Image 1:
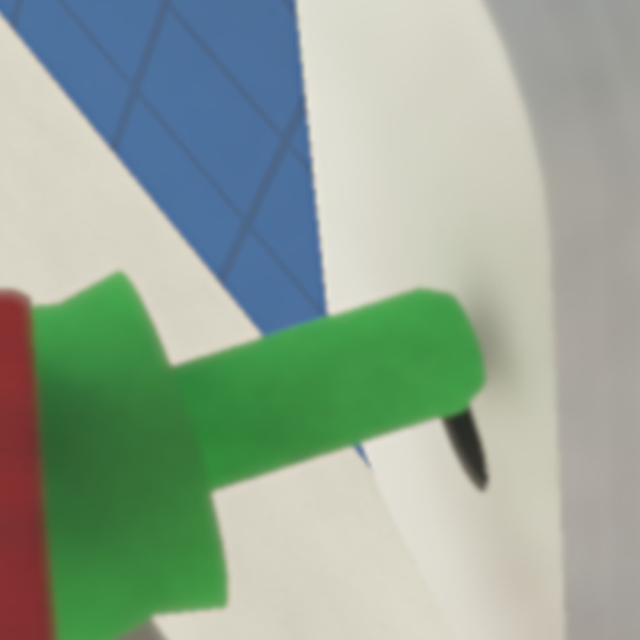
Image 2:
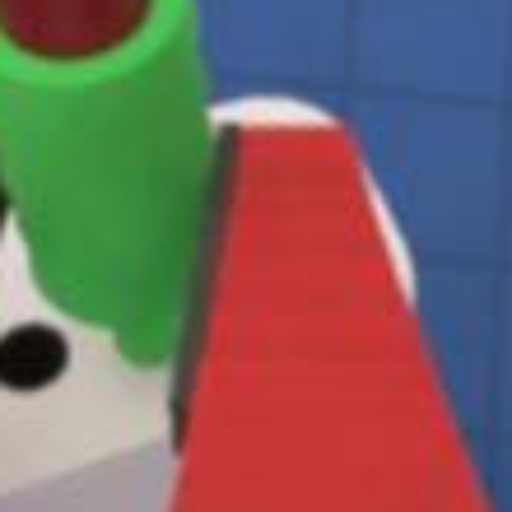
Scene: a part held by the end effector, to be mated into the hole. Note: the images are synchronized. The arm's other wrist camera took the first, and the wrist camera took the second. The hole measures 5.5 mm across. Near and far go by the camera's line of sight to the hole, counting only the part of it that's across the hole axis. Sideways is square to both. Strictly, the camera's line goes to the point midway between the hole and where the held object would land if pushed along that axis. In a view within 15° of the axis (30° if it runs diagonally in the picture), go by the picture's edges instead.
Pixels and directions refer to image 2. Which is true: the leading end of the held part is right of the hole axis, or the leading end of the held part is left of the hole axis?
Right
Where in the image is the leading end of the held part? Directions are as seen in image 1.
(464,340)
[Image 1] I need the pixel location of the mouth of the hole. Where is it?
(458,422)
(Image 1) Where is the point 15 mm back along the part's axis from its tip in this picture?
(121,450)
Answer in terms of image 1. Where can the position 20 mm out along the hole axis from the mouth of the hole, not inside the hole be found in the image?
(27,565)
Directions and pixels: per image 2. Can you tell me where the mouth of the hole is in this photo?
(29,356)
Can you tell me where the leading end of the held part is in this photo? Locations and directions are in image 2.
(151,345)
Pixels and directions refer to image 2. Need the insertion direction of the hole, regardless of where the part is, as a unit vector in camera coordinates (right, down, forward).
[0.01, 0.63, 0.78]
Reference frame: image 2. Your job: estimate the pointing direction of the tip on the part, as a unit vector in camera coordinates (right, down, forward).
[0.00, 0.63, 0.78]
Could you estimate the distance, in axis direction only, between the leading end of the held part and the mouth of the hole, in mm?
1 mm
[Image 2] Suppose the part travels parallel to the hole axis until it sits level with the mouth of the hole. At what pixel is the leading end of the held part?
(152,349)
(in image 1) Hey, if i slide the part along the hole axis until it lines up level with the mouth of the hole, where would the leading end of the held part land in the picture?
(479,335)
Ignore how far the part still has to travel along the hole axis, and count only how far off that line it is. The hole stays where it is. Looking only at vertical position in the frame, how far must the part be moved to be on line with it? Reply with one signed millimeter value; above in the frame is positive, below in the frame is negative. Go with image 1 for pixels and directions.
-3 mm
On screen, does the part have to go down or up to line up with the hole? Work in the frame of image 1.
Down
